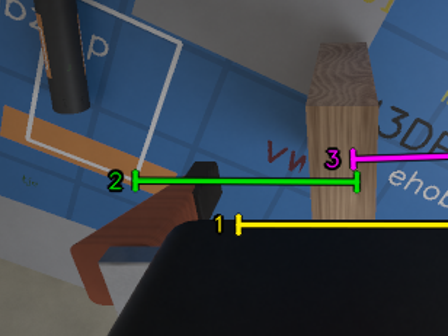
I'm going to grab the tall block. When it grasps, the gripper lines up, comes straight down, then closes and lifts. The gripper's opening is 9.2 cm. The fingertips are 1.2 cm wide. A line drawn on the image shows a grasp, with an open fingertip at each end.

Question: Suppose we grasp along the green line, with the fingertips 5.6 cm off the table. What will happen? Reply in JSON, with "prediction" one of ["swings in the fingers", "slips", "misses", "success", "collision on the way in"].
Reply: {"prediction": "collision on the way in"}
